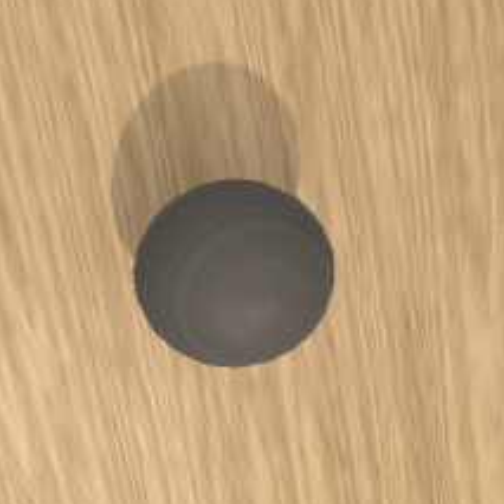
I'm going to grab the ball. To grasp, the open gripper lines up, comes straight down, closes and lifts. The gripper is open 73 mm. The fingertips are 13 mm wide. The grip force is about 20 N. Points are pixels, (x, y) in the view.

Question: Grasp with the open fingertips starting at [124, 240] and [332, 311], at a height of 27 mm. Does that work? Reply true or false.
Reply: true
